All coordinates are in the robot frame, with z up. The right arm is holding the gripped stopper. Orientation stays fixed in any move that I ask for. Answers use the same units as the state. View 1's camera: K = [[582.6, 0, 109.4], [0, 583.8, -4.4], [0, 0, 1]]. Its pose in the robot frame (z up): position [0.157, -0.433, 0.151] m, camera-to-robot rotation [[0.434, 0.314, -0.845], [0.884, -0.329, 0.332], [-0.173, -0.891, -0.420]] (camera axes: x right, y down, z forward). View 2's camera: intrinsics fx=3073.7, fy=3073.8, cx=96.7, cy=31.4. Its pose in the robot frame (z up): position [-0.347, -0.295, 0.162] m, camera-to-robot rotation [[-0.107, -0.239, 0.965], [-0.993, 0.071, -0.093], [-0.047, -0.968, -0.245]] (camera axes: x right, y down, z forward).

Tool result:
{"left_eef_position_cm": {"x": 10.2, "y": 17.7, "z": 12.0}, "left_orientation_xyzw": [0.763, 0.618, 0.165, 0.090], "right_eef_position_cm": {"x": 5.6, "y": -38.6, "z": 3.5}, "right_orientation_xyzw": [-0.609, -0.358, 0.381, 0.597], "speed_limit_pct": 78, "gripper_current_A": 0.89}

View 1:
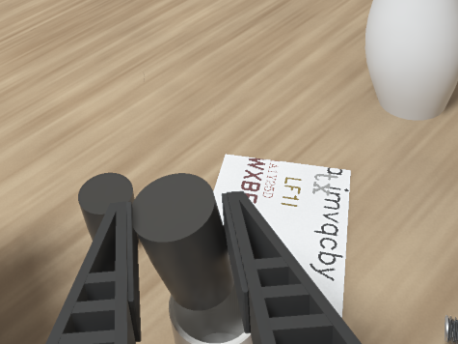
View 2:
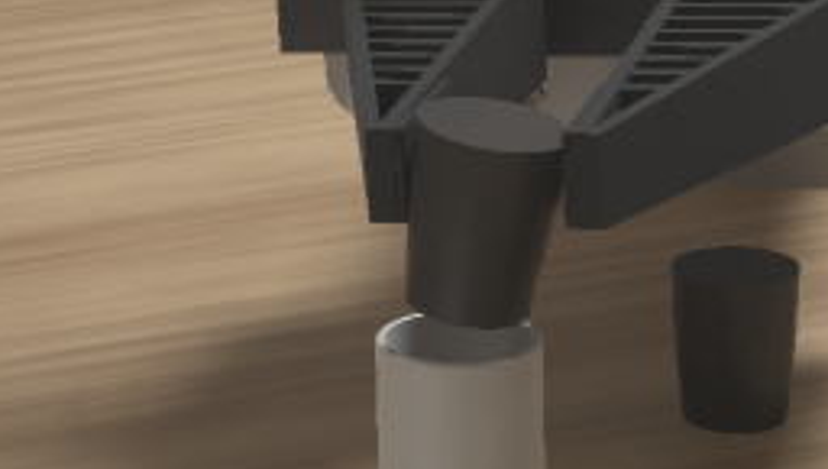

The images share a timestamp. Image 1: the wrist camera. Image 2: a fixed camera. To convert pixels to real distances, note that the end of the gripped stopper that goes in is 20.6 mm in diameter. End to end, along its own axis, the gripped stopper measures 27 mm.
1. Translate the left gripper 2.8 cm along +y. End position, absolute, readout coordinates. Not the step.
{"x": 10.2, "y": 20.5, "z": 12.0}
